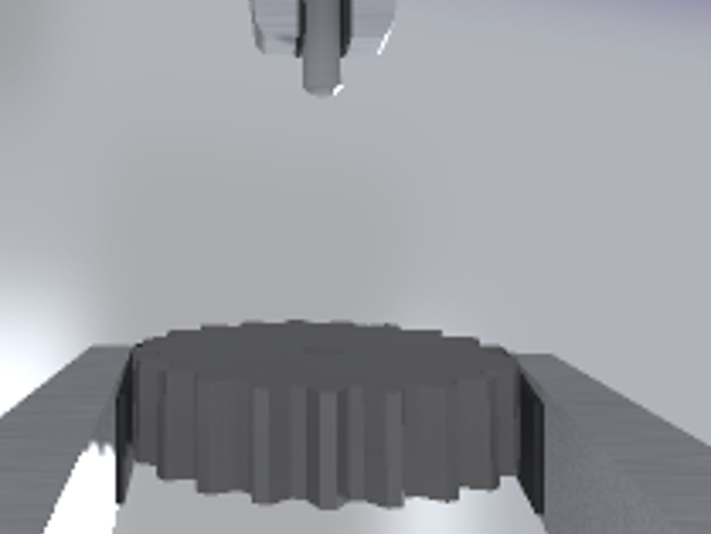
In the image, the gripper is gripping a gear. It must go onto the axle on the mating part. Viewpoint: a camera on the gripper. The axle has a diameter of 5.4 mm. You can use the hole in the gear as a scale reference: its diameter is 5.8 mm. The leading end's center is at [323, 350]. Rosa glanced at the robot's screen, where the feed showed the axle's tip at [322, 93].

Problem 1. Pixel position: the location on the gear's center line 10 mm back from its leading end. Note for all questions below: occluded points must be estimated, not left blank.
[323, 430]
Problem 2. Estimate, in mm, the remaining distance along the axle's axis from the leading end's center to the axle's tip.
34.3 mm
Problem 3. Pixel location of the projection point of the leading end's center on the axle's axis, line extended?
[326, 350]
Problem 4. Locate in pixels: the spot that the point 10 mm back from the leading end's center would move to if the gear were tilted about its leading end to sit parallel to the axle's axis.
[324, 432]
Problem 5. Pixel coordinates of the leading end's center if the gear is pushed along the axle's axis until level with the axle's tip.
[319, 95]
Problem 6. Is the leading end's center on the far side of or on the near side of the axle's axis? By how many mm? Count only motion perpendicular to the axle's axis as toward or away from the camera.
Unclear from this view: probably between 6.0 mm to the near side and 4.0 mm to the far side. I'd look again from closer, or from another side.
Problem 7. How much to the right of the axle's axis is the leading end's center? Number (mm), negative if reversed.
-0.4
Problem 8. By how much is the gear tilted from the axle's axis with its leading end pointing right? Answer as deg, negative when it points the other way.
1
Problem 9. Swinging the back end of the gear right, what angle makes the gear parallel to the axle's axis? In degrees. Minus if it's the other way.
1
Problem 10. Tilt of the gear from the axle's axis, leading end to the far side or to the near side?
near side
